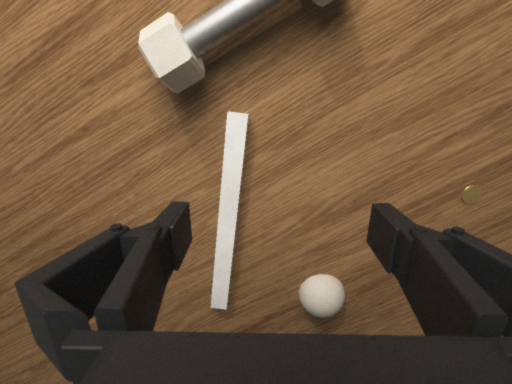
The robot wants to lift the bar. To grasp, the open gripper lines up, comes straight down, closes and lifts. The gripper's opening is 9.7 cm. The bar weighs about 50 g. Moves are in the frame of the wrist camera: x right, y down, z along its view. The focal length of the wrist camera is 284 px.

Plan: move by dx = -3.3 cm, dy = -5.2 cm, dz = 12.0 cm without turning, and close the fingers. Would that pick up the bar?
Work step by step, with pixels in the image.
Open fingertips: (185, 154) and (285, 155)
Their height above the table: 0.6 cm
Way in: clear.
The fingers overlap it by 0.7 cm from their tips.
Width at the pads: 2.1 cm
Once gripped, the pads press on it head-on.
Weight: about 50 g
Center of mass: (227, 221), 7.2 cm horizontally from the middle of where it's gripped
The pads can hold that.
Answer: Yes
